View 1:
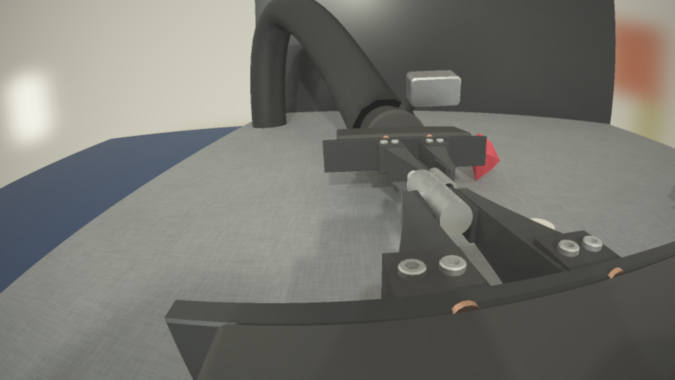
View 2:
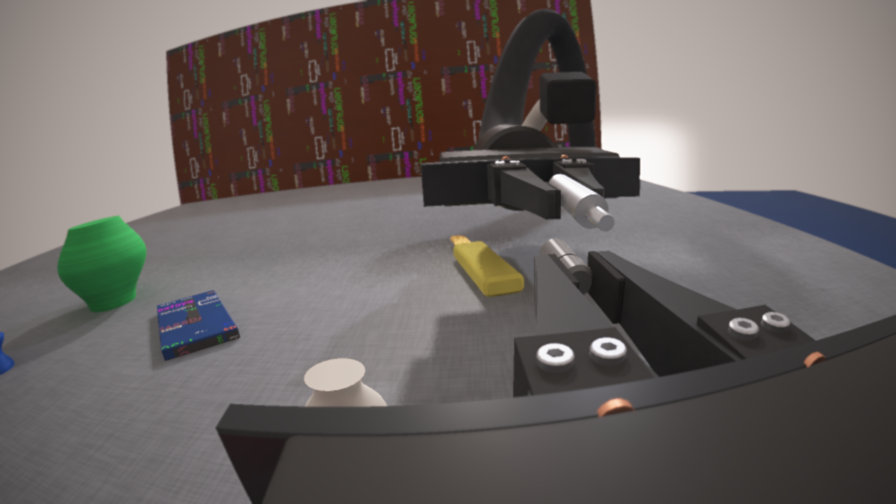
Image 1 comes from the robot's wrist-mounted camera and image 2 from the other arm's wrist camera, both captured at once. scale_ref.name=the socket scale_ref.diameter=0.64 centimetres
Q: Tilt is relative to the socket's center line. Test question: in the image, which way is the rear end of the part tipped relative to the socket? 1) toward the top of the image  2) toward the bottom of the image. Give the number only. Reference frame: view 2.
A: 1
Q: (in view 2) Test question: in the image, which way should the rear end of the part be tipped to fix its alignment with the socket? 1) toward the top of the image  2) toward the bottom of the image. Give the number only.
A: 2
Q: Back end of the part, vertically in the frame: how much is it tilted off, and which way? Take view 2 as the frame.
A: 3°, up
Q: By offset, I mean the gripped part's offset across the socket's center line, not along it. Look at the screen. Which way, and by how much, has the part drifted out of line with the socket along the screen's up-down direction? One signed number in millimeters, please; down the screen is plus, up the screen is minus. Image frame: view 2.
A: -9 mm
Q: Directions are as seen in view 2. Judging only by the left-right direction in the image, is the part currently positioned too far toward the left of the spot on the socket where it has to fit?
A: No
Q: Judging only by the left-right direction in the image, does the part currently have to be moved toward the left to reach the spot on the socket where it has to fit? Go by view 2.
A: Yes
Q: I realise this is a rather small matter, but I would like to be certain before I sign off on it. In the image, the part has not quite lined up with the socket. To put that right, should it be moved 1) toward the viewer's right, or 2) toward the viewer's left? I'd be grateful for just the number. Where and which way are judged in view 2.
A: 2
